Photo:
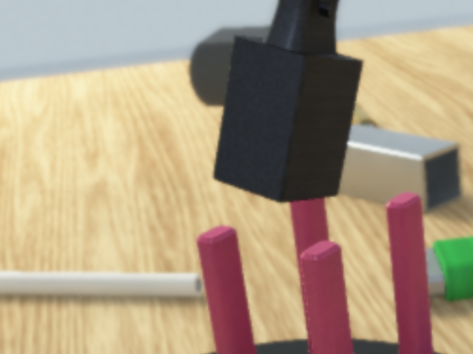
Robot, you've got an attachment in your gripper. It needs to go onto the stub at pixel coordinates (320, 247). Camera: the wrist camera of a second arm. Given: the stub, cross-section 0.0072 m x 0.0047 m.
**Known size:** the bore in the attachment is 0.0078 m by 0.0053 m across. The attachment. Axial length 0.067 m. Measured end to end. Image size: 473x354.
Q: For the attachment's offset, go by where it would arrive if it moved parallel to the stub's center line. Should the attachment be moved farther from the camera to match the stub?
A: Yes

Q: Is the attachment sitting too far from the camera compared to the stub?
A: No

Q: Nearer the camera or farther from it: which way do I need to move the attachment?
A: Farther from it.

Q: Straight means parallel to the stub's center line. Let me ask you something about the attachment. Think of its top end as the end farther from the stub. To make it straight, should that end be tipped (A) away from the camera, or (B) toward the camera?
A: B

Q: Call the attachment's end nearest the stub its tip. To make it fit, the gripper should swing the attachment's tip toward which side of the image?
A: Right

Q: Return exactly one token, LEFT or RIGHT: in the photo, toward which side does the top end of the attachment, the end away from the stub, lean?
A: RIGHT

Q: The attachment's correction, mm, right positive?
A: 5 mm

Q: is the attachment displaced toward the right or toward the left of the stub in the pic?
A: toward the left
